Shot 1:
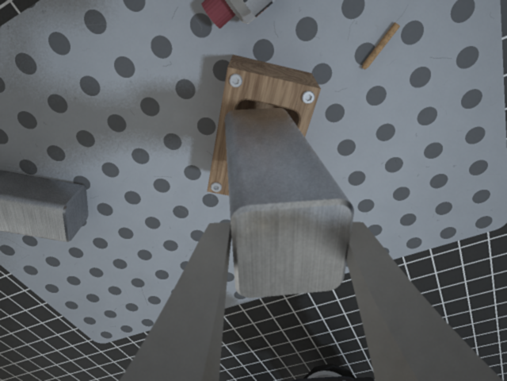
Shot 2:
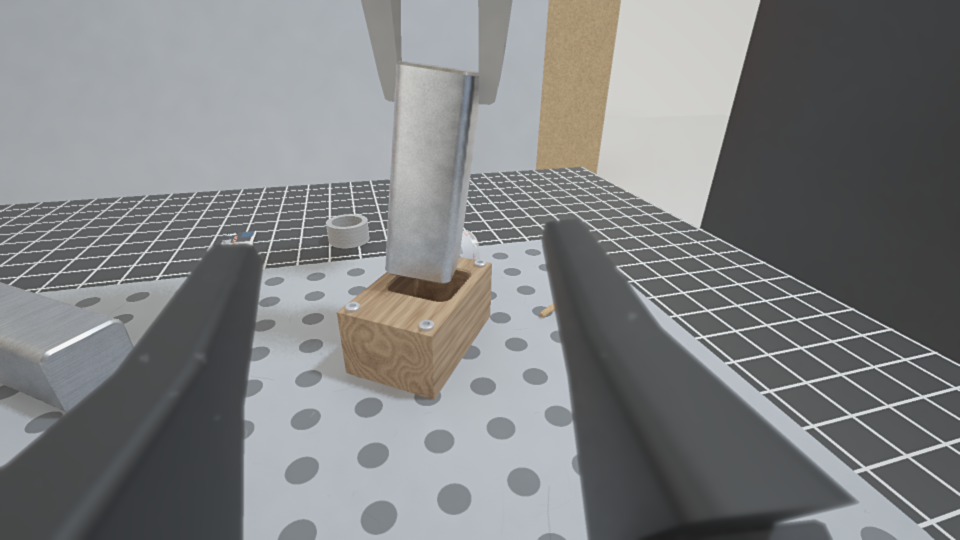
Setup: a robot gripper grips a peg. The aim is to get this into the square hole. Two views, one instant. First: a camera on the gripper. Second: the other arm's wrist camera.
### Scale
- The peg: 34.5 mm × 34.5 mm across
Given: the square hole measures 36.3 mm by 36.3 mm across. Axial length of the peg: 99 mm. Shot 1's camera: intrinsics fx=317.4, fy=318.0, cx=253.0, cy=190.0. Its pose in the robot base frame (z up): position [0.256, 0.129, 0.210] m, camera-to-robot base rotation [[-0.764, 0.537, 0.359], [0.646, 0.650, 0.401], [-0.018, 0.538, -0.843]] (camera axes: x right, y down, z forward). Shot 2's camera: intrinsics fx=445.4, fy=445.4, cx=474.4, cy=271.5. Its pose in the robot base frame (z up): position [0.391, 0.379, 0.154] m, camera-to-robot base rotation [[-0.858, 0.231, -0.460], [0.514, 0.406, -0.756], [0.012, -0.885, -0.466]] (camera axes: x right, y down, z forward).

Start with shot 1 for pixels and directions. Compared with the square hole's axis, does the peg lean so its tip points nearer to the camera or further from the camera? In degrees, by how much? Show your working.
Tip at (256, 139)
50 mm back along its center line: (269, 179)
If it were straight, that would be at (255, 186)
The difference has a component of 6.1 px nearer to the camera
At about 2.01 px/mm, that's 6.1 / 2.01 = 3.0 mm
Its back end leans asin(3.0 / 50) = 3° that way, so its tip points further from the camera
Answer: 3° further
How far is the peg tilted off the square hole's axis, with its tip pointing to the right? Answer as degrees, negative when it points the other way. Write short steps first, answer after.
Tip at (256, 139)
50 mm back along its center line: (269, 179)
If it were straight, that would be at (255, 186)
The difference has a component of 13.4 px to the right
At about 2.34 px/mm, that's 13.4 / 2.34 = 5.7 mm
Its back end leans asin(5.7 / 50) = 7° that way, so its tip points to the left
Answer: -7
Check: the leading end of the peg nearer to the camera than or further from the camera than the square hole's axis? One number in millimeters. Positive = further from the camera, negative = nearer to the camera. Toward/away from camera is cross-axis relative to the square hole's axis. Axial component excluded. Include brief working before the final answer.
Shot 1: tip at (256, 139), square hole at (262, 135)
Shot 2: tip at (423, 266), square hole at (429, 279)
Let g be the gap along the axis, d the offset away from shot 1's camera, and s the offset to the right in shot 1
s ≈ -3.4 mm
In shot 1 it looks 2.0 mm out along the axis: 0.39 g + 0.92 d + 0.02 s = 2.0
In shot 2 it looks 7.3 mm out along the axis: 0.88 g - 0.46 d - 0.12 s = 7.3
Solving: g = 7.4 mm, d = -0.9 mm
Answer: -0.9
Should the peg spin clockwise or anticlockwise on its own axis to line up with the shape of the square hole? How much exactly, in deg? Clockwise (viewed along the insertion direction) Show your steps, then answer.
Across its tip, its midline runs from (228, 140) to (285, 137)
Matched to the square hole, that would run from (228, 134) to (284, 143)
So it's rolled about 14° anticlockwise
Answer: 14° clockwise
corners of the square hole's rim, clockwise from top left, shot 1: (238, 98), (301, 112), (284, 168), (226, 156)
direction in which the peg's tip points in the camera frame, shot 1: [-0.10, -0.48, 0.87]
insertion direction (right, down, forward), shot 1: [0.02, -0.54, 0.84]
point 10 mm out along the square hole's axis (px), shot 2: (429, 263)
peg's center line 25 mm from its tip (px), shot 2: (427, 222)
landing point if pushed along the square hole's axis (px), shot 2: (424, 278)
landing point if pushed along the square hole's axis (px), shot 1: (257, 133)
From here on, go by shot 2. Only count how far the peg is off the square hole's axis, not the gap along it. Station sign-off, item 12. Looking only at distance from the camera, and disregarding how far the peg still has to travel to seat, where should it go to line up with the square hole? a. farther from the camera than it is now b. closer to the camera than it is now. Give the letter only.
b
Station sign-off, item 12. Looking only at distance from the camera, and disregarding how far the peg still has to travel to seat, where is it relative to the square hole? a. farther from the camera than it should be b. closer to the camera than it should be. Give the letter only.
a
